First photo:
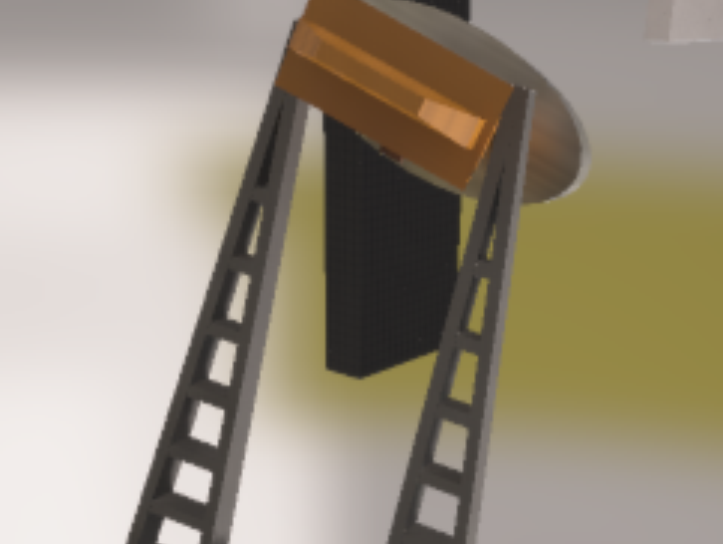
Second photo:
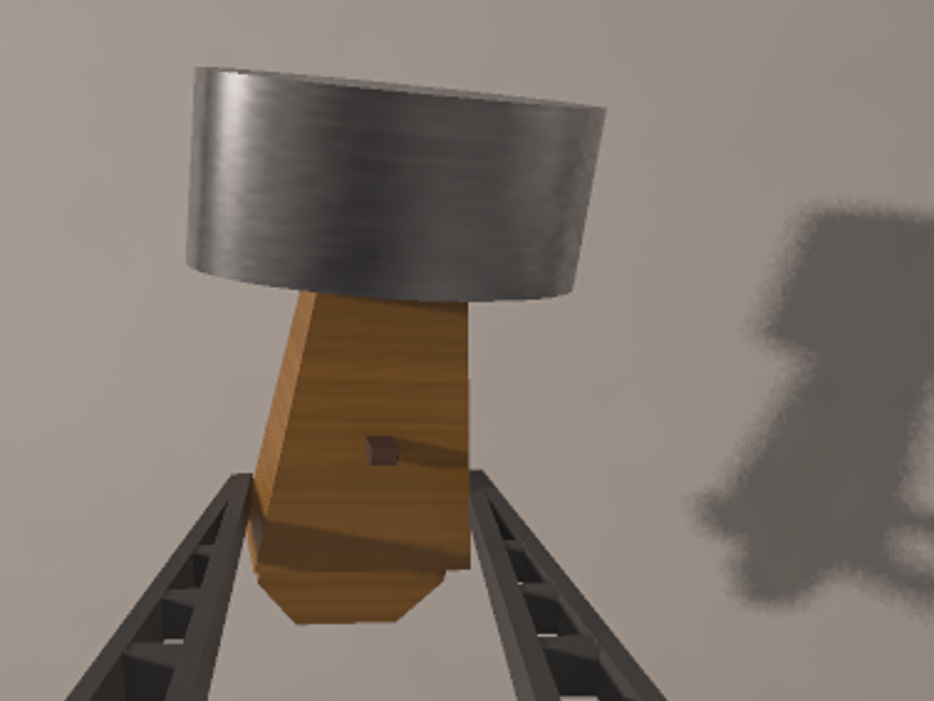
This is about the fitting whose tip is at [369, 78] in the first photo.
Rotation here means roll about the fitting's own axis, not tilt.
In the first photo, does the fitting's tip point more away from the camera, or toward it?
Toward
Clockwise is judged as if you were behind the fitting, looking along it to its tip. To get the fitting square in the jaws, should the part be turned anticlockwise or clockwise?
Clockwise
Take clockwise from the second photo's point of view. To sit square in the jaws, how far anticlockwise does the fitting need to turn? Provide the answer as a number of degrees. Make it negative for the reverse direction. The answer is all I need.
-11
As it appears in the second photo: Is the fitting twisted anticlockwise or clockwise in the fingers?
Anticlockwise
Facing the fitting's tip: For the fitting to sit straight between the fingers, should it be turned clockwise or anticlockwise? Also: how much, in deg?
11° anticlockwise
